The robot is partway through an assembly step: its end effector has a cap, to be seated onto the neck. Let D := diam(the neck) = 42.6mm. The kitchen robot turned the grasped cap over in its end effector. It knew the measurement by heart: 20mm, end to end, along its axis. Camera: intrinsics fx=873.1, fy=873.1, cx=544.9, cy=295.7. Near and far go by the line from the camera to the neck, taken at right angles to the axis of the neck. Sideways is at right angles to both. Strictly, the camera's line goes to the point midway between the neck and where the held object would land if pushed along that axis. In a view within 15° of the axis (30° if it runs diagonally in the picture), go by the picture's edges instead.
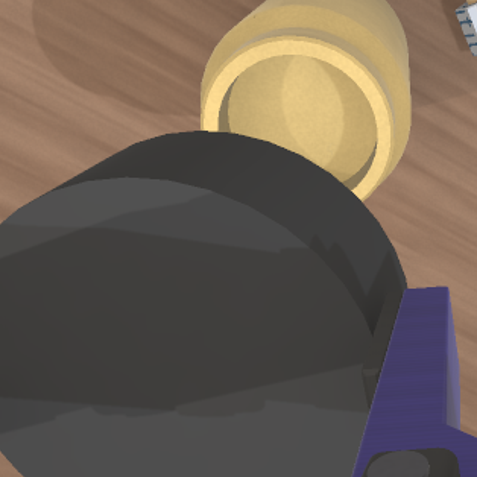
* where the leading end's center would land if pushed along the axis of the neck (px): [302, 132]
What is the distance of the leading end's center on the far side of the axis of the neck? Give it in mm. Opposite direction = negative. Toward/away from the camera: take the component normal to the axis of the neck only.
-0.5
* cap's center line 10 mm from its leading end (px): [204, 342]
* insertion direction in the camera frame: [-0.15, -0.42, 0.90]
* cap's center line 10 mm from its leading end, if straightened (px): [218, 342]
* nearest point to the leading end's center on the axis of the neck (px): [226, 308]
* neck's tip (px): [299, 133]
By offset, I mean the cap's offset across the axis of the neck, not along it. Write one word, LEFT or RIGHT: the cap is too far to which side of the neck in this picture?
RIGHT
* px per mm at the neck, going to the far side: 4.3
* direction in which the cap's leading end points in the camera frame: [0.01, -0.41, 0.91]
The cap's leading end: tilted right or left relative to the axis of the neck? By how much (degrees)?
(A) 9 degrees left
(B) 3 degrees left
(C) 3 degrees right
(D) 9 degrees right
D
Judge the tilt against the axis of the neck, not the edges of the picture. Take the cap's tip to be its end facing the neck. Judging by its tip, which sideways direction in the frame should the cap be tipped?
Left
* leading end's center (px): [232, 307]
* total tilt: 9 degrees
